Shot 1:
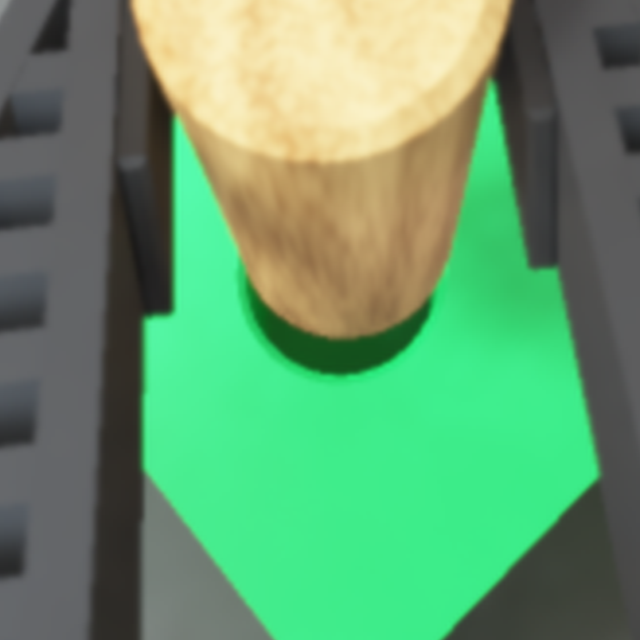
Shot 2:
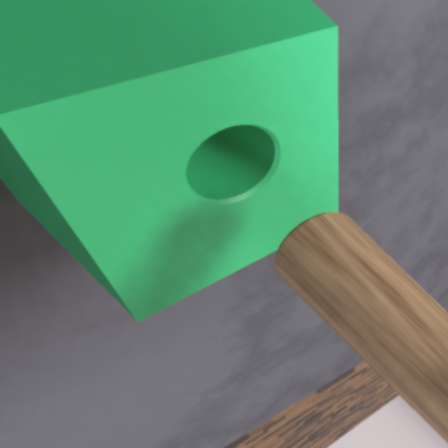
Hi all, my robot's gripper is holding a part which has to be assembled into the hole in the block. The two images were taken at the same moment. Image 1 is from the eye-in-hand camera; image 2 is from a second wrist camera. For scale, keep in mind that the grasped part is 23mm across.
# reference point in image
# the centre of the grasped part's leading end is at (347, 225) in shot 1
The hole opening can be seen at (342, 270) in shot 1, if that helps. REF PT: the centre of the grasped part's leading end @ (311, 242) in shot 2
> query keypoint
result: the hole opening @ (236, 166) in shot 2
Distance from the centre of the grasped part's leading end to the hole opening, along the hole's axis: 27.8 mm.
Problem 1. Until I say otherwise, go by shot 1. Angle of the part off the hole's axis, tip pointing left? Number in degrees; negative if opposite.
0.0

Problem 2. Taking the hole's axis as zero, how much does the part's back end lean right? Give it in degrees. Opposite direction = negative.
0.0

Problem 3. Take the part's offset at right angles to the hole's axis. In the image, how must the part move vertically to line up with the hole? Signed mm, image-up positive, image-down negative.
-0.8 mm

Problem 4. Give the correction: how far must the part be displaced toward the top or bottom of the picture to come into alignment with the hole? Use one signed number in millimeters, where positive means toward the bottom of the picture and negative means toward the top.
+0.8 mm

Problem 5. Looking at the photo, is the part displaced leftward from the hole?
No

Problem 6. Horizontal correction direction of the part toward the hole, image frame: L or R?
L
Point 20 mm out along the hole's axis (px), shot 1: (339, 244)
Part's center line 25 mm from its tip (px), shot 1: (343, 181)
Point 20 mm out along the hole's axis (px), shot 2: (289, 218)
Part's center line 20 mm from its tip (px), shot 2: (365, 295)
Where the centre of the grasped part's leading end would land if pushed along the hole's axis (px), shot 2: (236, 169)
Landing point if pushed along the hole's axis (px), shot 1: (350, 263)
